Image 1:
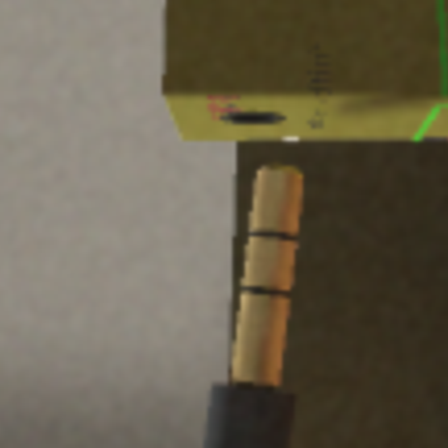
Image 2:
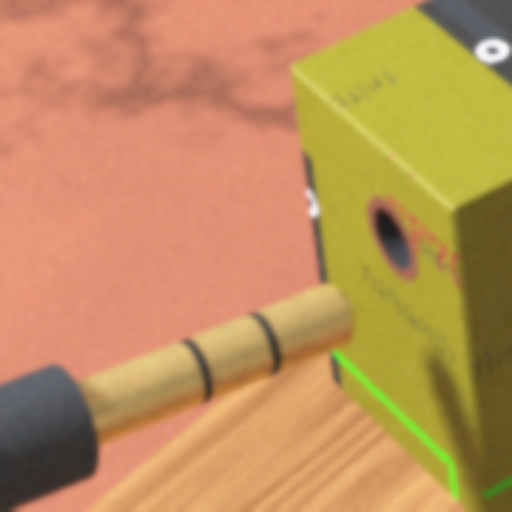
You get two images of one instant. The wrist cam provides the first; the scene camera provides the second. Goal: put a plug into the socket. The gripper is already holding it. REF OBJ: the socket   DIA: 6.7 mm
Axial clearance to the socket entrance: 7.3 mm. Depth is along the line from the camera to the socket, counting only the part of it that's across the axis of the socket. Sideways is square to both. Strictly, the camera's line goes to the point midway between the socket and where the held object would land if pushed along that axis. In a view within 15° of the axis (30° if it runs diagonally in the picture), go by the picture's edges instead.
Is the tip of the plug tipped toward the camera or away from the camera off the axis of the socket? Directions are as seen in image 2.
Away
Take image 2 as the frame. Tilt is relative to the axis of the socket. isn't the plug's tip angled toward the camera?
no
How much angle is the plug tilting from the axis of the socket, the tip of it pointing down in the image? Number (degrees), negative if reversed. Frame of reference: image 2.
5
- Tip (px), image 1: [281, 167]
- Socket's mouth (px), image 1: [253, 118]
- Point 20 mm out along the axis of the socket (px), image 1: [252, 262]
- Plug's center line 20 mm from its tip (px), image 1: [263, 314]
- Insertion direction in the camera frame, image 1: [0.00, -0.94, 0.33]
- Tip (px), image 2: [344, 311]
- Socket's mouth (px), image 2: [392, 238]
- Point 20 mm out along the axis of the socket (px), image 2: [217, 328]
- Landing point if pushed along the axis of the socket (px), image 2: [406, 279]
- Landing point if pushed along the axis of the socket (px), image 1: [281, 115]
